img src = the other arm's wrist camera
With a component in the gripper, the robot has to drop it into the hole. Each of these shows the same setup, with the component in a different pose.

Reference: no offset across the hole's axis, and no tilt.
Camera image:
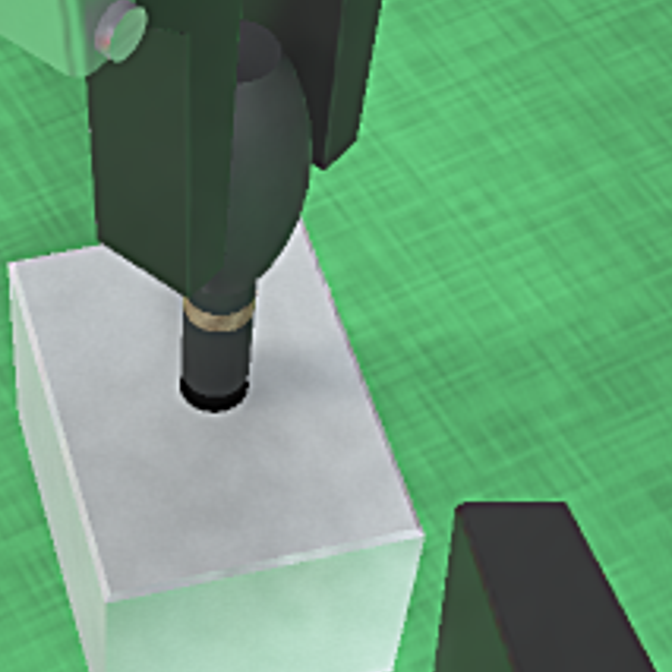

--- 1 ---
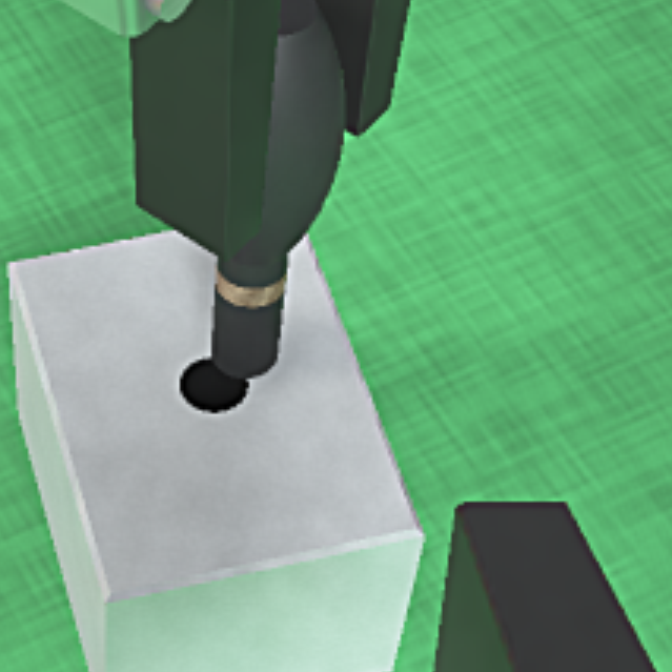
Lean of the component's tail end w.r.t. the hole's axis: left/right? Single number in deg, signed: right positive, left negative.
+0.1
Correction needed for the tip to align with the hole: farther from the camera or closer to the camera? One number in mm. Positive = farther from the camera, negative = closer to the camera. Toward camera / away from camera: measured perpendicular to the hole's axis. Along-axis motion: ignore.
-4
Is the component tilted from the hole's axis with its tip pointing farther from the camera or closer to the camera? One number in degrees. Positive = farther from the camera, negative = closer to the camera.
-5.0
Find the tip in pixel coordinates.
(244, 355)
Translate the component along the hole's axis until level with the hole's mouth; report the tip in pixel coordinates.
(244, 357)
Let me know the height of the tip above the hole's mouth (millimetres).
0
